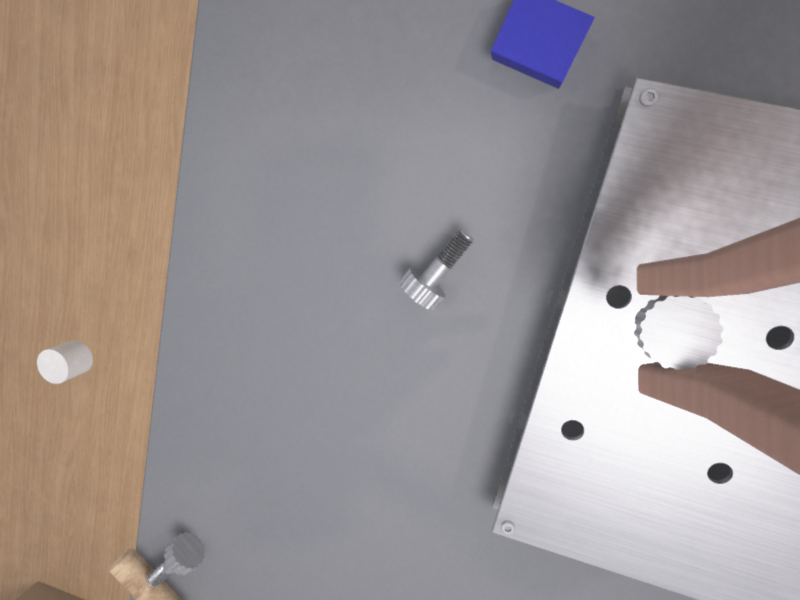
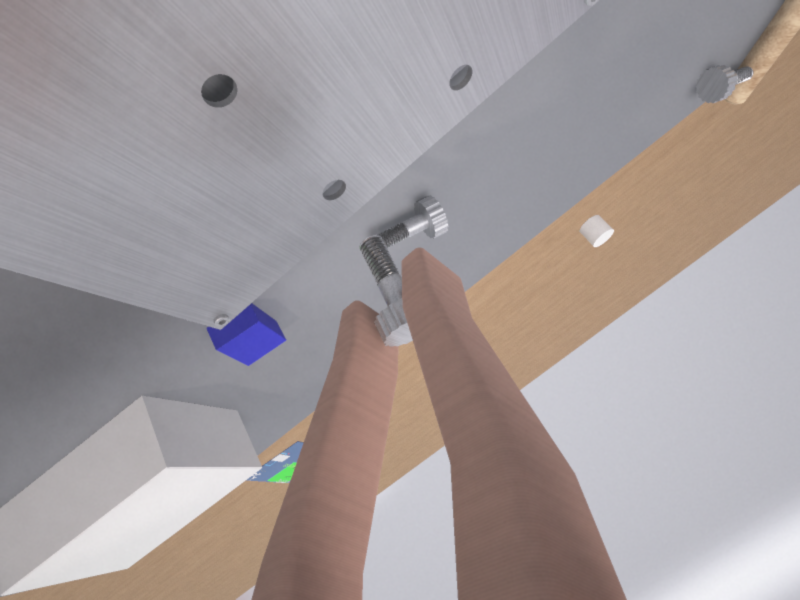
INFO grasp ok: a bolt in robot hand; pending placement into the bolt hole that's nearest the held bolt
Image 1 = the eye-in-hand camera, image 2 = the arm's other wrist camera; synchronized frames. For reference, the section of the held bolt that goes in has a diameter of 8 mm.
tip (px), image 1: (647, 319)
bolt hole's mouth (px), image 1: (618, 297)
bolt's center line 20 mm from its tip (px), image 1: (666, 327)
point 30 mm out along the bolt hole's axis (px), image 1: (639, 317)
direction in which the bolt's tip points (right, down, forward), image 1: [0.21, -0.07, 0.97]
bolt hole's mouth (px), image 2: (334, 190)
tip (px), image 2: (370, 242)
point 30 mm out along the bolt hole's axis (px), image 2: (377, 251)
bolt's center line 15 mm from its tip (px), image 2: (389, 281)
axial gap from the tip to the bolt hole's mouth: 28 mm
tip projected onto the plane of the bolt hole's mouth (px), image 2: (330, 185)
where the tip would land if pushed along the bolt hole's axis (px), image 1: (627, 300)
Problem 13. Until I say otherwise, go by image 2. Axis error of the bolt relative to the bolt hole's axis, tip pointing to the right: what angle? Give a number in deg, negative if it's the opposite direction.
7
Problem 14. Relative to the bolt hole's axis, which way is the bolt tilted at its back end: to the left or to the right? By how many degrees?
left, 7°
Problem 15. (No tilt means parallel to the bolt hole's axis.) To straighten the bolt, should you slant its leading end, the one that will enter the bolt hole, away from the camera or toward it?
away
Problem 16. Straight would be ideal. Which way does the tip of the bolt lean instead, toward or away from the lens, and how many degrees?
Toward the lens, 4°
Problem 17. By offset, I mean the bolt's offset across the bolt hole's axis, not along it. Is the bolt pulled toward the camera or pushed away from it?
pulled
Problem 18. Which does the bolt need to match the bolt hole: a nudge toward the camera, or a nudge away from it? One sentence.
It needs a nudge away from the camera.
